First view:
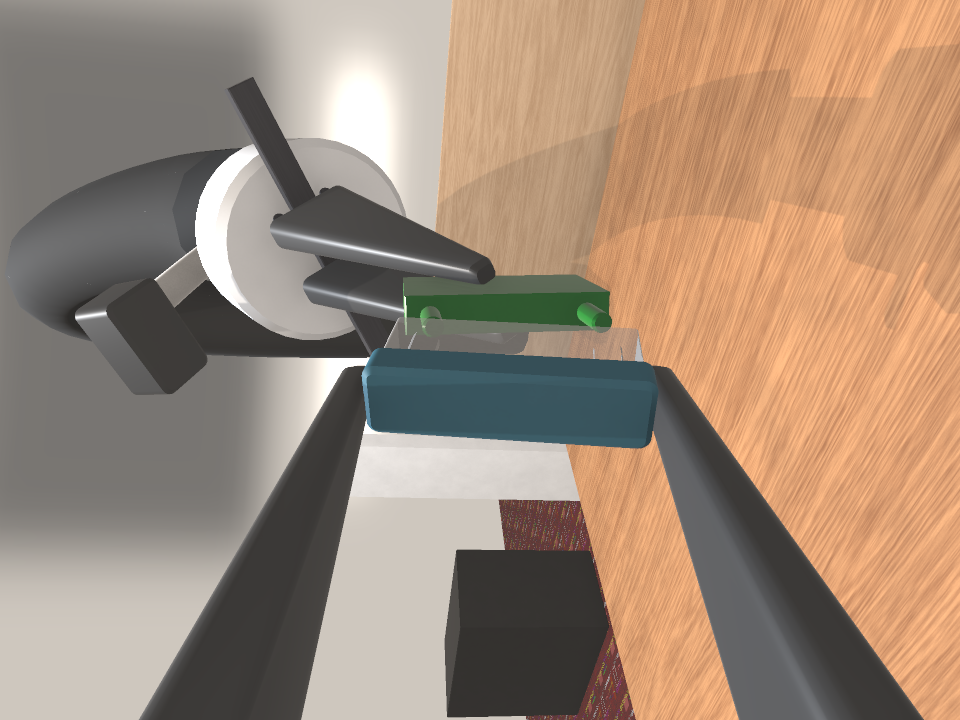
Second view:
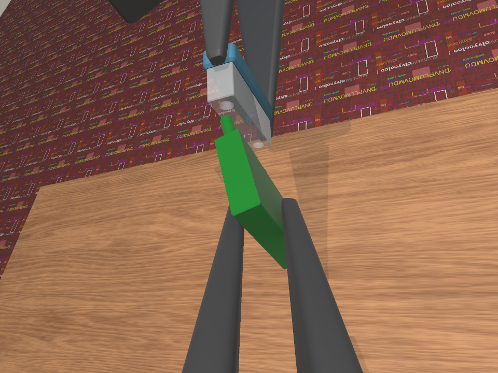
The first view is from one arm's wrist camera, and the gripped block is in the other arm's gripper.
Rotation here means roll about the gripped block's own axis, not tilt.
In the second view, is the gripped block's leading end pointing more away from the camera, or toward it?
away
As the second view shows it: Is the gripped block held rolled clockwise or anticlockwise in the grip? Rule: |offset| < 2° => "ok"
anticlockwise
